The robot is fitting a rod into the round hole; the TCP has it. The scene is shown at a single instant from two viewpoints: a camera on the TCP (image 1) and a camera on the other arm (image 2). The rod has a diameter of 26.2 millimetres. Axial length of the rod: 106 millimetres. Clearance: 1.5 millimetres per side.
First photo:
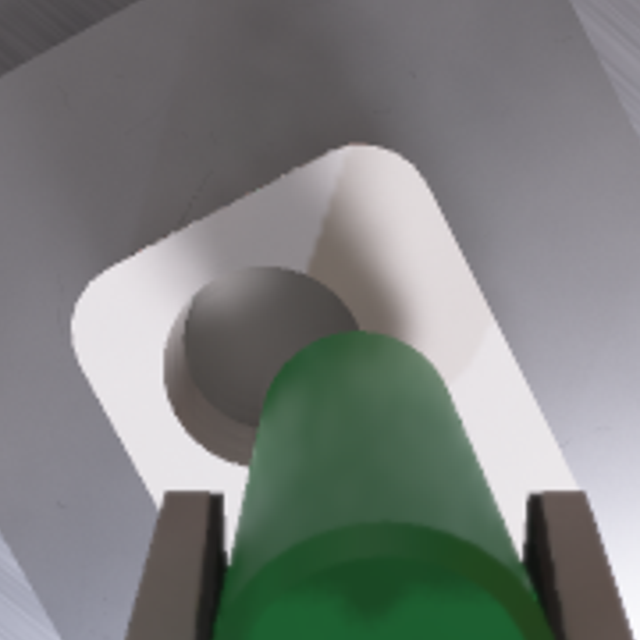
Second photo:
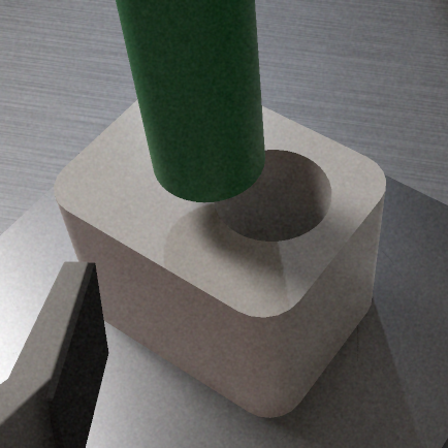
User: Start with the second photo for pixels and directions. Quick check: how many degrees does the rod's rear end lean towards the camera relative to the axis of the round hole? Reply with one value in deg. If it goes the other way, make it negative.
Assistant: -1
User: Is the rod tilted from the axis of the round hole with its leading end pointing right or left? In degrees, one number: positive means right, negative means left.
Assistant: 1
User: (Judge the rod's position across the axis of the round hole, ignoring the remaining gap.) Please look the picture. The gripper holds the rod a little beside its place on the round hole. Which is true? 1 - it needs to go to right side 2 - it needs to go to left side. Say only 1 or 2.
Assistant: 1
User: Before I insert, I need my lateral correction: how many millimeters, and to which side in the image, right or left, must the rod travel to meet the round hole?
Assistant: 14 mm, right
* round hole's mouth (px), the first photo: [264, 368]
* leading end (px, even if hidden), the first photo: [358, 425]
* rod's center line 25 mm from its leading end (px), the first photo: [361, 464]
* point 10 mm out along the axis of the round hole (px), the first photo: [261, 378]
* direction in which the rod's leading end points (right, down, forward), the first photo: [-0.01, -0.24, 0.97]
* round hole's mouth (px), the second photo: [272, 193]
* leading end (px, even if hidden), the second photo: [209, 164]
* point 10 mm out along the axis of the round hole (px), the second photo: [271, 166]
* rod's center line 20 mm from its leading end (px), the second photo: [200, 102]
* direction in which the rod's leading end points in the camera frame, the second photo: [0.03, 0.57, 0.82]
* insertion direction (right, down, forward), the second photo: [0.02, 0.56, 0.83]
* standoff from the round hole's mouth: 12 mm
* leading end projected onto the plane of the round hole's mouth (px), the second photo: [213, 197]
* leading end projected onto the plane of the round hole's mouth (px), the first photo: [357, 410]
